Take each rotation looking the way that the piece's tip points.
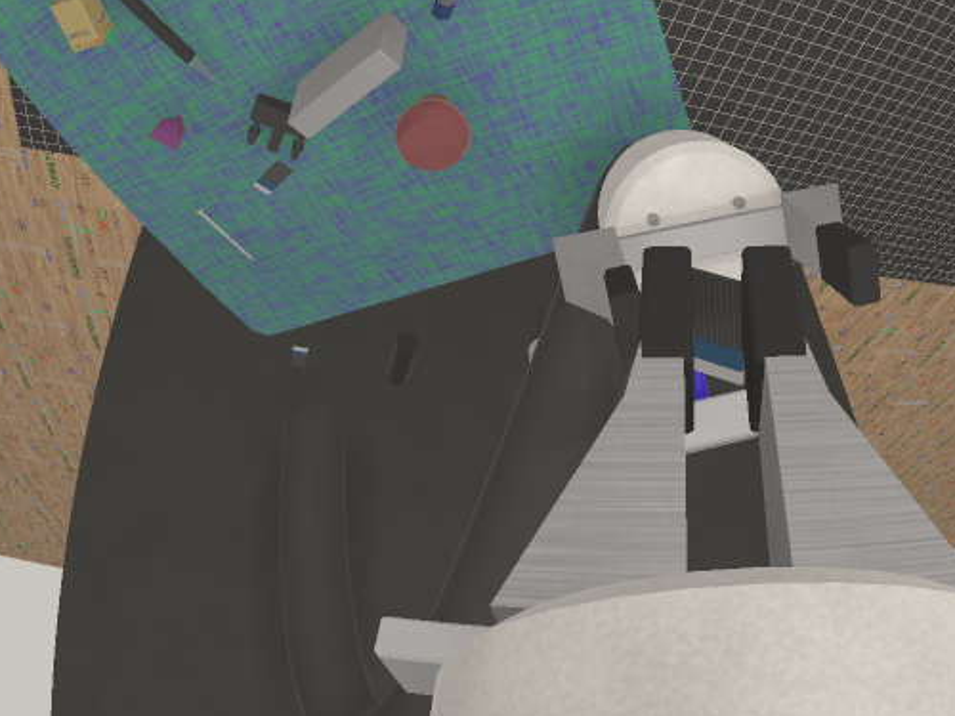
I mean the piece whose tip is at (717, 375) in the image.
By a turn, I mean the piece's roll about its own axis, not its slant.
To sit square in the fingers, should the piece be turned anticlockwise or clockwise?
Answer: anticlockwise
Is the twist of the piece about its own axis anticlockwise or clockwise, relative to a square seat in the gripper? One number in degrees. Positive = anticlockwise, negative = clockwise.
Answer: -28
